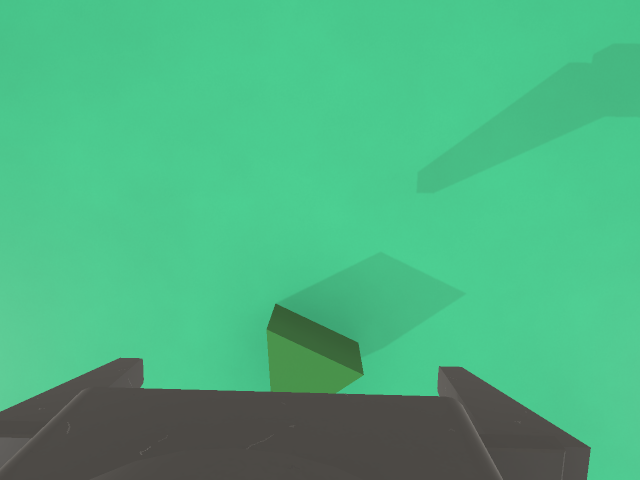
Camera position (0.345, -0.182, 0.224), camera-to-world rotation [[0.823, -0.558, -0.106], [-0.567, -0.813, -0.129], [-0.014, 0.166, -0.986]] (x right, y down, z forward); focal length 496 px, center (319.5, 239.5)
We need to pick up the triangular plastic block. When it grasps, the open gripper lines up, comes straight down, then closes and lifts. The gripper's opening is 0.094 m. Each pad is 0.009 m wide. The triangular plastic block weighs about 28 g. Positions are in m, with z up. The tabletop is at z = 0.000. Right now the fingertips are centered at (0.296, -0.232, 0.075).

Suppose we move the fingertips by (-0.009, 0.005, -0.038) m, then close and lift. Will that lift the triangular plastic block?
No
